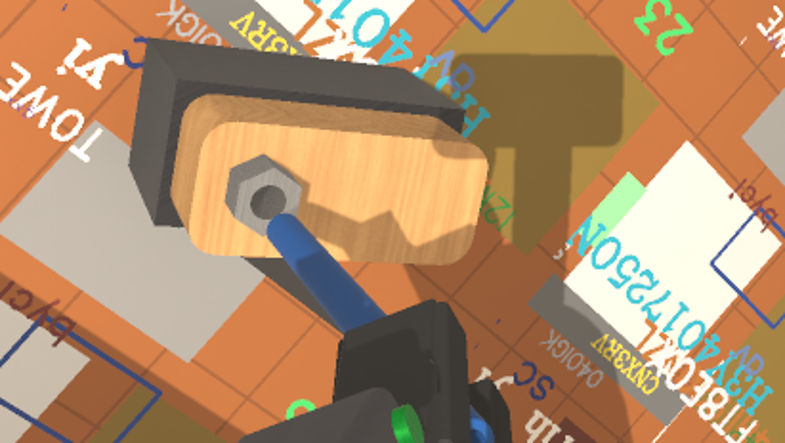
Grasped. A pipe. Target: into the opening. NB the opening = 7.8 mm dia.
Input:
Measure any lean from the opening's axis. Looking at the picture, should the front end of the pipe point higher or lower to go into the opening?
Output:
higher
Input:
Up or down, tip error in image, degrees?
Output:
Down 3°
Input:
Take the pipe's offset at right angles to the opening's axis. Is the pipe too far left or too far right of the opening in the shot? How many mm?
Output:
Left, 1 mm
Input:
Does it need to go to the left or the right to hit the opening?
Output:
right
